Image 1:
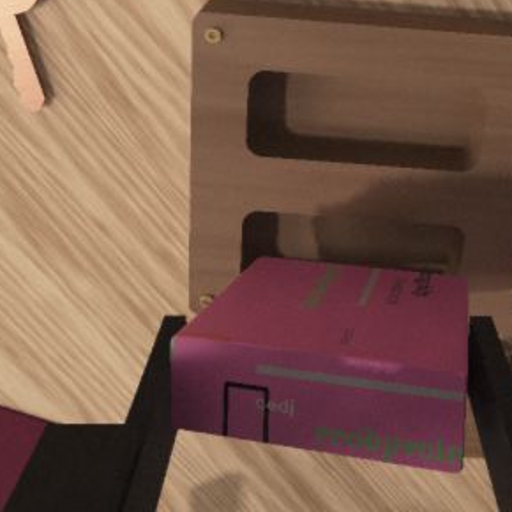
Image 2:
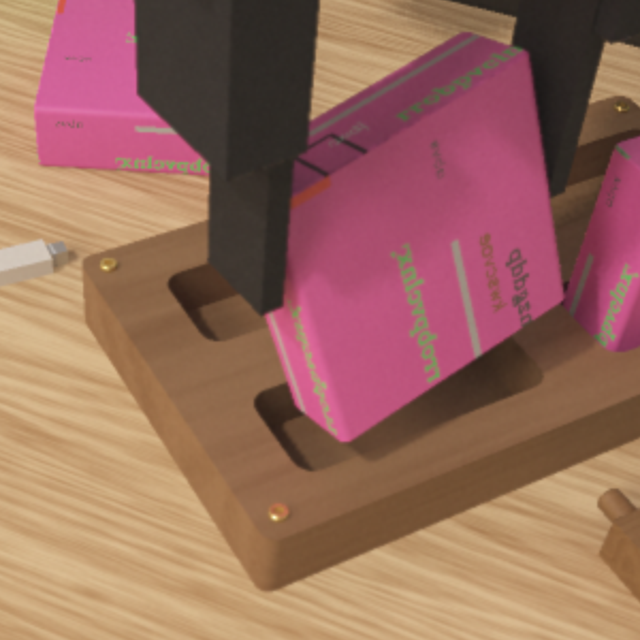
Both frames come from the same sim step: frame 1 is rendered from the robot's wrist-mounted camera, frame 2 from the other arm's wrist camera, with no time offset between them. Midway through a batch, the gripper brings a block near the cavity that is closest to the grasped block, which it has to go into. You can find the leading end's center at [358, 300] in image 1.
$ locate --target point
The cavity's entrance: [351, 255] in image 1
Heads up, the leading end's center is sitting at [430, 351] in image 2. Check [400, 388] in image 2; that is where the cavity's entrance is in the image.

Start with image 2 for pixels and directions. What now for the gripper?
Swing the block's back end 21° right and 3° toward the camera, pivoting on its leading end. Turn it 5° clockwise, as seen from its back end. Shift the block 0.0042 m left and 0.0020 m away from the camera. Then guide it straight in.
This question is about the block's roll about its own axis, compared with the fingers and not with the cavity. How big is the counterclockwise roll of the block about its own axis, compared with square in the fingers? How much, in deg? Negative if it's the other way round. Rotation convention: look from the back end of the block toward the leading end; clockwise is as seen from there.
-2
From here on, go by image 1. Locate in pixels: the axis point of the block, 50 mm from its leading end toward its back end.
[315, 391]
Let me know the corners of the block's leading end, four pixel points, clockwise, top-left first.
[256, 255], [469, 276], [465, 349], [254, 323]
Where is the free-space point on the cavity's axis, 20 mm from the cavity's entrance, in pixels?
[353, 300]
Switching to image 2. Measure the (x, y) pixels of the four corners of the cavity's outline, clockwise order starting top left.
[245, 396], [487, 310], [552, 380], [303, 477]
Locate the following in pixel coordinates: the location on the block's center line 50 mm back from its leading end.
[378, 135]
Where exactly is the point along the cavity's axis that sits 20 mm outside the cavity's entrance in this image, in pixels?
[415, 320]
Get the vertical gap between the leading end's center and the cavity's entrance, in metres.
0.0143 m
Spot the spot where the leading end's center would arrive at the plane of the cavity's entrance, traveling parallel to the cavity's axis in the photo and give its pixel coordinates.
[419, 399]
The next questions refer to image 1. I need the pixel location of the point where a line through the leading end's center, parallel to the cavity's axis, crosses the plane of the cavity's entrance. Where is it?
[356, 269]
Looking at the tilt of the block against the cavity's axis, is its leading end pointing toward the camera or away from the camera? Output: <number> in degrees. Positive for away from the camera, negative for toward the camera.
18
